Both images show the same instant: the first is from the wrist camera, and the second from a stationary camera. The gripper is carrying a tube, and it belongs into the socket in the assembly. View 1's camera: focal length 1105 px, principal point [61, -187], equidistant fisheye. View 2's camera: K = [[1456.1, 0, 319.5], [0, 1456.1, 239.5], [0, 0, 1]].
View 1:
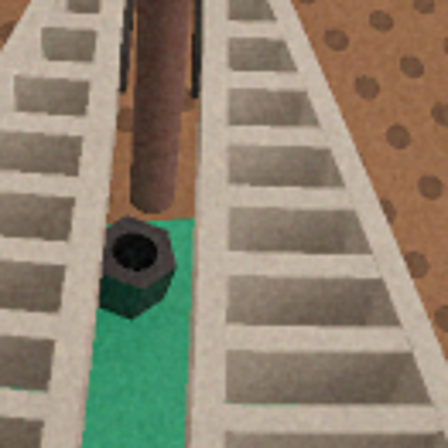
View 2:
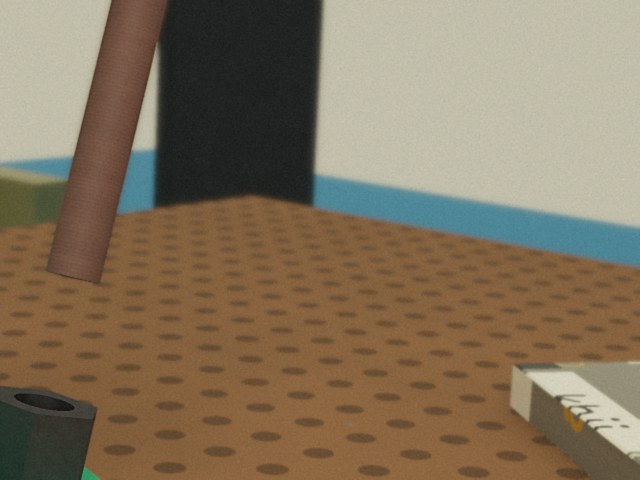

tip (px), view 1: [151, 196]
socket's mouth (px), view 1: [134, 251]
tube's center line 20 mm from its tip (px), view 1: [156, 125]
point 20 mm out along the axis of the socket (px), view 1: [153, 194]
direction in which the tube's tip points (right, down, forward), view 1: [0.02, 0.85, 0.53]
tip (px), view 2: [72, 277]
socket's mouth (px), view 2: [44, 402]
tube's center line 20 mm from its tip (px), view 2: [103, 148]
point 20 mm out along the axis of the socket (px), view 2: [73, 272]
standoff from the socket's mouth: 0.0192 m
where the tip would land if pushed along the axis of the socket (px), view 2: [44, 401]
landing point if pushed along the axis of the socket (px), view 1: [134, 251]
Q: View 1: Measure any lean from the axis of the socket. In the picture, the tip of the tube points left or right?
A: right
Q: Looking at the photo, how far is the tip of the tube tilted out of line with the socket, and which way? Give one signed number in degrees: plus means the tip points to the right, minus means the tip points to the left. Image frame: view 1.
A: 8°
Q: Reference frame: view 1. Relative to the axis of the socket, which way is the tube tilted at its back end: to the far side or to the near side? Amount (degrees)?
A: 1° to the far side
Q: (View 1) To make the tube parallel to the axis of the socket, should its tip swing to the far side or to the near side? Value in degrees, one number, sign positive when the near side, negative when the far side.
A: -1
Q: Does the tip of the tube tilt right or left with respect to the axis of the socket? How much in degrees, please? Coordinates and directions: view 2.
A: 1° left
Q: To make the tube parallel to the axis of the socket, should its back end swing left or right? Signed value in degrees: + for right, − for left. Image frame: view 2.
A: -1
